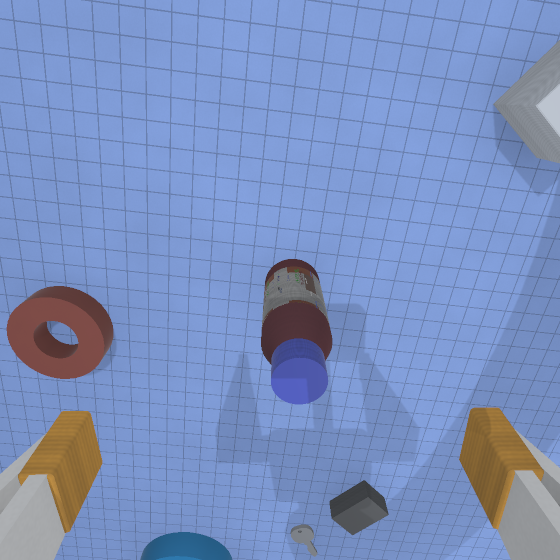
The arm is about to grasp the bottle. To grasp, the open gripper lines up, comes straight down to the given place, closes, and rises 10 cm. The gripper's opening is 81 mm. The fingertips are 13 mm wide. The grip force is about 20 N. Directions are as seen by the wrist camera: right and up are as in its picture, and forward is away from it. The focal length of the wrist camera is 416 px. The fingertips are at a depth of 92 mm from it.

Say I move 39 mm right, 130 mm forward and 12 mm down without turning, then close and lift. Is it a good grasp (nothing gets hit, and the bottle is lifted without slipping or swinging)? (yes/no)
no
